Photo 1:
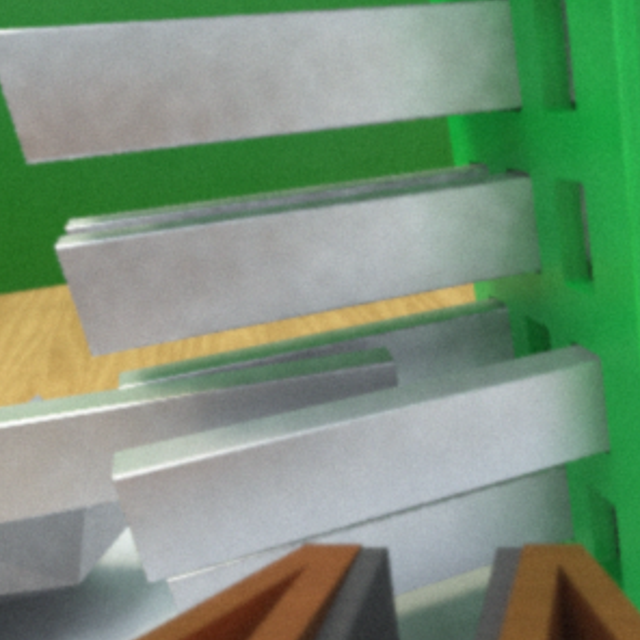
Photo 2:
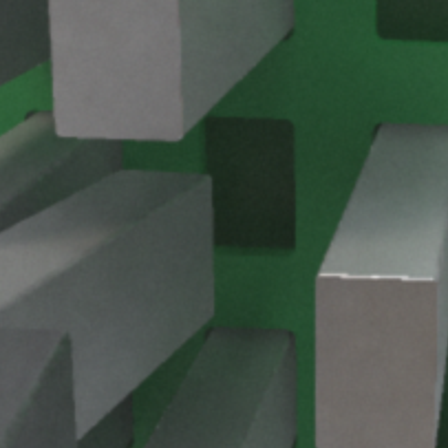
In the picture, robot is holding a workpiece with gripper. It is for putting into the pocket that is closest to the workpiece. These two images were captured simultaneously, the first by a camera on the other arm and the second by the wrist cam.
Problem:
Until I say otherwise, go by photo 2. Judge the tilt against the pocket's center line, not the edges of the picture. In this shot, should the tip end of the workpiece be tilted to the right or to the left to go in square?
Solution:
It should be tilted to the left.

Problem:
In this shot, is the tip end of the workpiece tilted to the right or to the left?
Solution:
It's tilted to the right.

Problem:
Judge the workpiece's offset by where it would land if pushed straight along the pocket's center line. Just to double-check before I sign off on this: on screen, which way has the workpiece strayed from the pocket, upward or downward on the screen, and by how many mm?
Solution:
Downward, 1 mm

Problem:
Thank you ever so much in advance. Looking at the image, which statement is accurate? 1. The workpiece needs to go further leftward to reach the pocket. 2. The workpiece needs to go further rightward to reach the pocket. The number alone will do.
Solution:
2

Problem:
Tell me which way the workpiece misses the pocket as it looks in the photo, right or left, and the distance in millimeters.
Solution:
Left, 5 millimeters

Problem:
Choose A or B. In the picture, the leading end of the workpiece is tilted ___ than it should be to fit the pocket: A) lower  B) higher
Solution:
A

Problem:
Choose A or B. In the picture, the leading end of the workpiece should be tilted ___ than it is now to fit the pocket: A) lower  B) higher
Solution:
B
